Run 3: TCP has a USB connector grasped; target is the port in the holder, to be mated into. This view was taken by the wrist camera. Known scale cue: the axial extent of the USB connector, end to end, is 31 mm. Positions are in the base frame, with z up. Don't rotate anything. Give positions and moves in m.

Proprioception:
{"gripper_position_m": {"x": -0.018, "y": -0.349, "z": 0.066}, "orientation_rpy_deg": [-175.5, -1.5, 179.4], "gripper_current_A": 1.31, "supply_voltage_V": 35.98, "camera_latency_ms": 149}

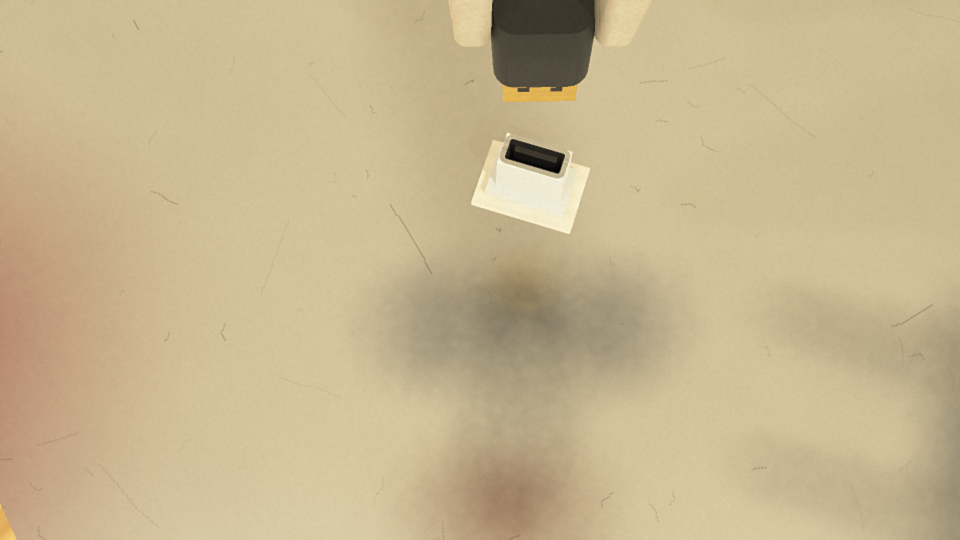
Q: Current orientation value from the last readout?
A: [-175.5, -1.5, 179.4]
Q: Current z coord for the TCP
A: 0.066 m
